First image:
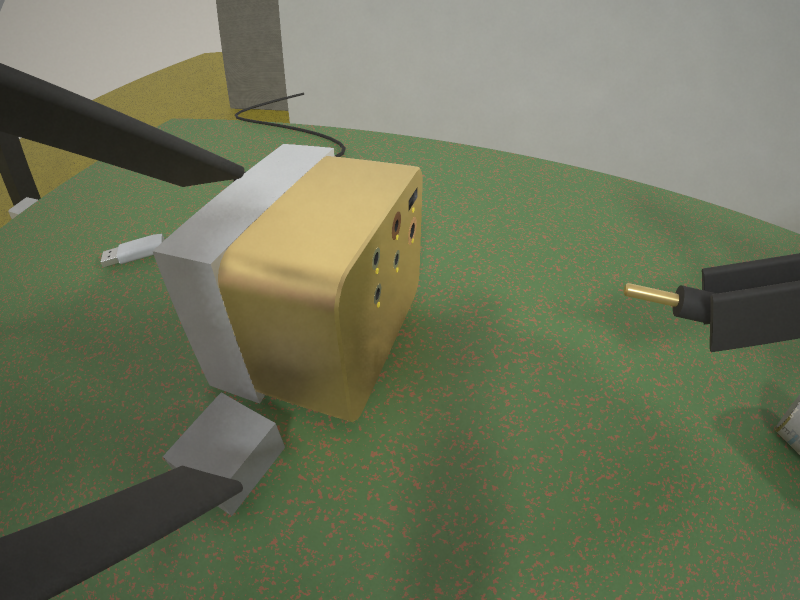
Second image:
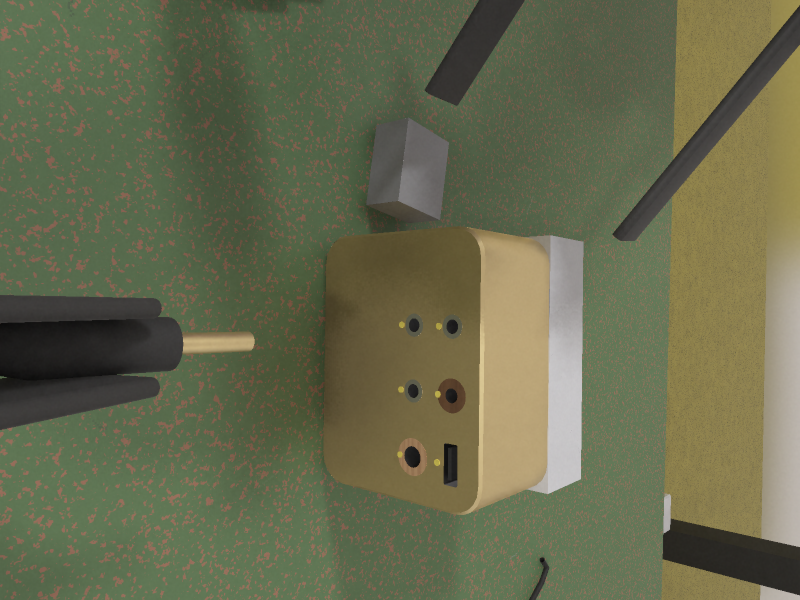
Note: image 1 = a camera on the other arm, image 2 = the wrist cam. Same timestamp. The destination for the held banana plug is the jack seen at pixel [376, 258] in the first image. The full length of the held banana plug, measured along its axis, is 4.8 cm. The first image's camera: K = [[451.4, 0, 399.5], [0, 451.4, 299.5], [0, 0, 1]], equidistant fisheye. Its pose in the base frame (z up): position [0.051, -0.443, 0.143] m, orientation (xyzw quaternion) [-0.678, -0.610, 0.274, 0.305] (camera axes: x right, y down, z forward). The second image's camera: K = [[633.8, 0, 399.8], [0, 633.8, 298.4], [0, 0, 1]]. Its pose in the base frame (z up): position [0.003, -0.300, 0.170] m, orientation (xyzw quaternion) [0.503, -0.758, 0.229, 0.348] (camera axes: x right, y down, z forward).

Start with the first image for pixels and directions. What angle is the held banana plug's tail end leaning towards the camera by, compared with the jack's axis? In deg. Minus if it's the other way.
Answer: 1
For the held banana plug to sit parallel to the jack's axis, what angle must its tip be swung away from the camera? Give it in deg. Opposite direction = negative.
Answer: -1
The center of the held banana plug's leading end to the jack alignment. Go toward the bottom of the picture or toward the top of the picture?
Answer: down
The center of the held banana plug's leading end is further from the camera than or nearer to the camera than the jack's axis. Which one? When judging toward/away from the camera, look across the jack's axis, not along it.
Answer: nearer
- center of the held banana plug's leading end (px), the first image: (624,289)
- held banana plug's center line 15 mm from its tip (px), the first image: (669,298)
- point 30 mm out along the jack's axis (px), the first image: (468,276)
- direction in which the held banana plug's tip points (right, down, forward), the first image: [-0.95, -0.19, 0.25]
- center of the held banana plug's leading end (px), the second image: (250,341)
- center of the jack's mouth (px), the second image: (452,326)
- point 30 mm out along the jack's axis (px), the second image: (385,328)
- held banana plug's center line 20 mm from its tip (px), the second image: (158,344)
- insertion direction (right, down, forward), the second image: [0.65, 0.02, 0.76]
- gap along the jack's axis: 77.5 mm
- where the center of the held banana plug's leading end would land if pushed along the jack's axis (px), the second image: (470,332)
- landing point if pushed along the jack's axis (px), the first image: (377,239)
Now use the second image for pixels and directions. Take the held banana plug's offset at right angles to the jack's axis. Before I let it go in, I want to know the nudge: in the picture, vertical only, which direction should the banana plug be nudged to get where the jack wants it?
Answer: Up
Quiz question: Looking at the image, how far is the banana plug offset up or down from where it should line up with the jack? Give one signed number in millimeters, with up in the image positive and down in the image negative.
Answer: -1.9 mm
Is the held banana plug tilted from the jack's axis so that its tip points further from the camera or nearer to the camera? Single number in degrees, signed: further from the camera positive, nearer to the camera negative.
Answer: 1
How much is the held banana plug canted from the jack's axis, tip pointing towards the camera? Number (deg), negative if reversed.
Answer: -1
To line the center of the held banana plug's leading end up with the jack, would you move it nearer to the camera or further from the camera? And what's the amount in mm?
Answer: 6.4 mm further
